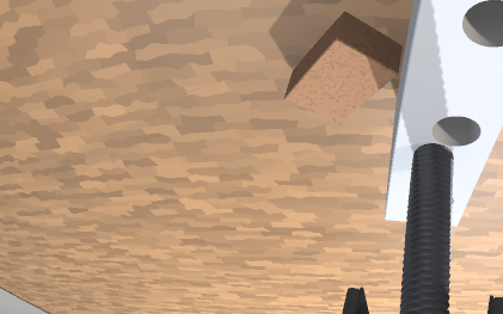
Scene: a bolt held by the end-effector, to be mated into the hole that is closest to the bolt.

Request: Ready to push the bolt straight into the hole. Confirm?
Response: No. Swing the bolt's tail end 7° further from the camera, pivoting on its tip. Shift the bolt 8.3 mm to the right and 14.3 mm nearer to the camera. Then slide it straight in.

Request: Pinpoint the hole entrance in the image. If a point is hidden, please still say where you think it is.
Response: (456, 131)

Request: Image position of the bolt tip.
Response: (433, 156)

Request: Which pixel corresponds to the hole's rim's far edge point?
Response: (455, 146)

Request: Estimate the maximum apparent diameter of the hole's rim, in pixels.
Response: 49 px

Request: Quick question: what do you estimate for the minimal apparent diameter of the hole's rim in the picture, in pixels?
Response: 30 px

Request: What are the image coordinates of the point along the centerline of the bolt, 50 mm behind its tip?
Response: (426, 270)

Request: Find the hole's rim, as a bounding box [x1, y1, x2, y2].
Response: [432, 116, 480, 146]

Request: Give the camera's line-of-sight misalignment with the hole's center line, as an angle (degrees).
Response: 51°

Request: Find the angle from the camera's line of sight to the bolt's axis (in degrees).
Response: 47°

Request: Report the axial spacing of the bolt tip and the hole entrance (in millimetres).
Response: 1.1 mm

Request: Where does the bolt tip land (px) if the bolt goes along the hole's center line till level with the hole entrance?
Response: (433, 154)

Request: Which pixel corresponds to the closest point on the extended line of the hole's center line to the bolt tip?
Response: (456, 134)

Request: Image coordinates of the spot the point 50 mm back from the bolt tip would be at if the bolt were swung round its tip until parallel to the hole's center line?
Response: (429, 278)
